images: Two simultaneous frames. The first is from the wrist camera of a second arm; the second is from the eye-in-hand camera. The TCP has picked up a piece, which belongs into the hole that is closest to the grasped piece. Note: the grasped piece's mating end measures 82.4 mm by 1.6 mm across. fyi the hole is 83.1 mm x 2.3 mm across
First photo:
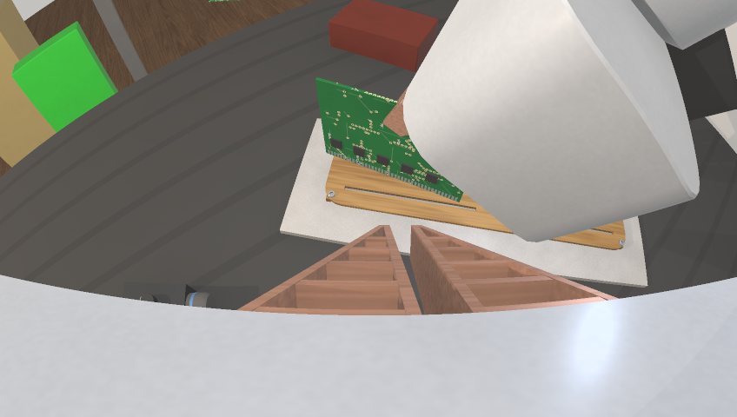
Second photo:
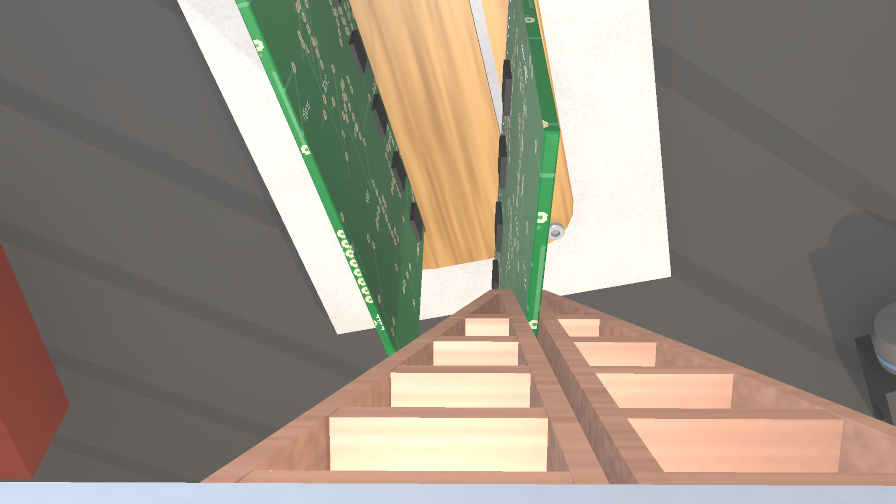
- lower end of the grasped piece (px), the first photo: [391, 175]
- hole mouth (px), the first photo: [410, 198]
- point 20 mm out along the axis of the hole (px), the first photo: [414, 180]
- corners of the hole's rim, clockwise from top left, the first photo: [346, 186], [474, 207], [474, 210], [346, 189]
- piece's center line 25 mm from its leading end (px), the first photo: [393, 148]
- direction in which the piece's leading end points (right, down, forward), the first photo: [0.00, 0.49, 0.87]
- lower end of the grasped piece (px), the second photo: [503, 162]
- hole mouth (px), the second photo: [486, 50]
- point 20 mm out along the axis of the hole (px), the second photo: [489, 97]
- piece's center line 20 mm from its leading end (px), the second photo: [509, 226]
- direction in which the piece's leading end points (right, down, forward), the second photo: [0.01, -0.64, 0.77]
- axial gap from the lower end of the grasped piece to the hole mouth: 21 mm
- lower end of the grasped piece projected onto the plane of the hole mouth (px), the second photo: [499, 110]
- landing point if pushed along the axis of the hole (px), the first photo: [388, 194]
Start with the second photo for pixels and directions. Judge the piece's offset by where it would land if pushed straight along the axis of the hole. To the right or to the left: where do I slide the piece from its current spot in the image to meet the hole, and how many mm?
To the left, 2 mm
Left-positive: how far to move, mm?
2 mm
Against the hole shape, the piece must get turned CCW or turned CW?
CCW
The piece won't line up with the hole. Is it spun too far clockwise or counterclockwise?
It's spun 14.1° too far clockwise.
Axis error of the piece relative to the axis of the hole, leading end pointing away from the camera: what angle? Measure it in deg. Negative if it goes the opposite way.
-0.8
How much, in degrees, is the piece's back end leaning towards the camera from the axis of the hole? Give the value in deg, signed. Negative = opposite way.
-0.8
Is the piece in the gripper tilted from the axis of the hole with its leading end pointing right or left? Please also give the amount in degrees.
0.1 degrees right
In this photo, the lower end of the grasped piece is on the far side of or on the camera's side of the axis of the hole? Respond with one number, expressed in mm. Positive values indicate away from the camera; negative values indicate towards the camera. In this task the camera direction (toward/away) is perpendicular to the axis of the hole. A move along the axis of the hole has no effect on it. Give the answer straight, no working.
14
